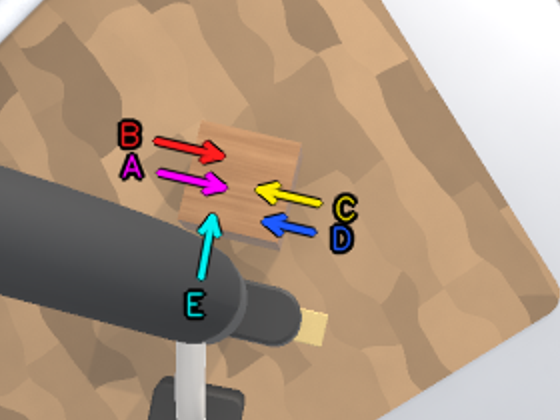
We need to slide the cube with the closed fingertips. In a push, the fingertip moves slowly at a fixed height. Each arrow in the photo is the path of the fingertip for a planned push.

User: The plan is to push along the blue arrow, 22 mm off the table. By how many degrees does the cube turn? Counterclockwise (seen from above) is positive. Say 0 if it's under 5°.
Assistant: -13
